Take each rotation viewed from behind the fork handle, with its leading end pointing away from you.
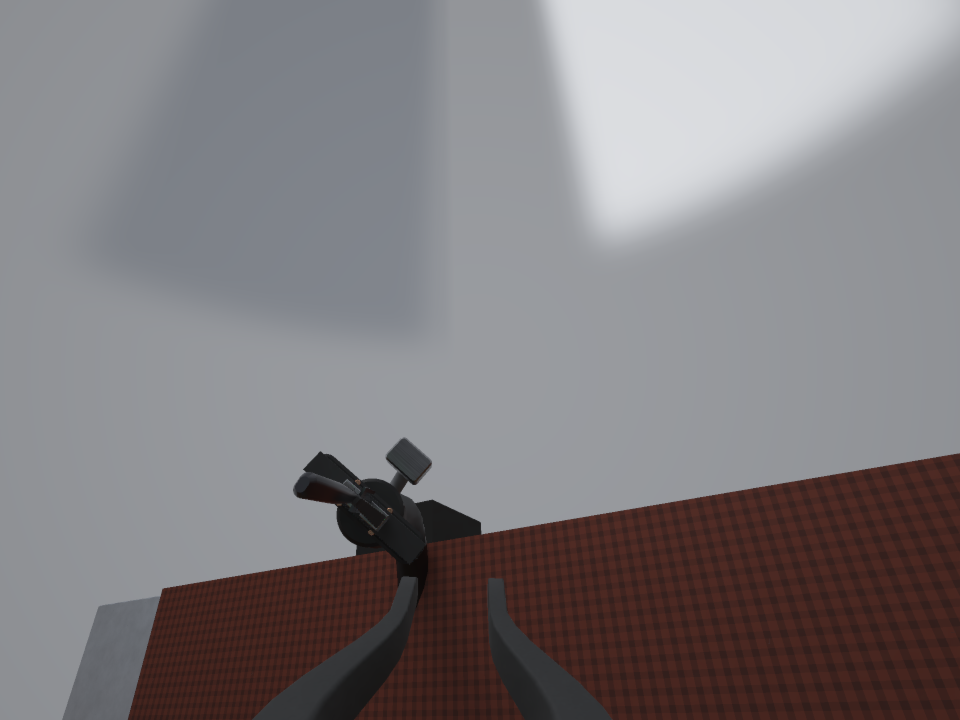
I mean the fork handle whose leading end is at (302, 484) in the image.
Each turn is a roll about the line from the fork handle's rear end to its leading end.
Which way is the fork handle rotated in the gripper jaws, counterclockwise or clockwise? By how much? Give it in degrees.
8 degrees clockwise
